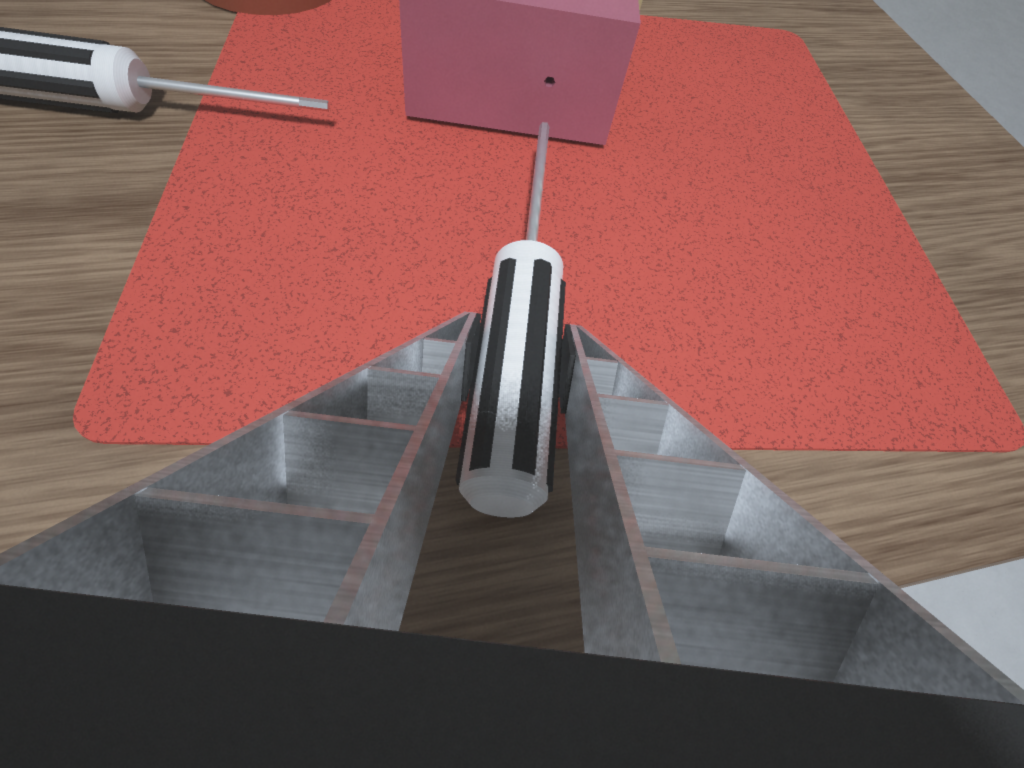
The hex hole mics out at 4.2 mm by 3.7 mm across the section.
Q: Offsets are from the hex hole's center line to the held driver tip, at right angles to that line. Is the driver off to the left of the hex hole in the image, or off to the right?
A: It's off to the left.
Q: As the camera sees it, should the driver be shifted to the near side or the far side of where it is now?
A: the near side
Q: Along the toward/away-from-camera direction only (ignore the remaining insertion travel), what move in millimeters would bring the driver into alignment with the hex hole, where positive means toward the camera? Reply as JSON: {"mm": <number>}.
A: {"mm": 7.5}
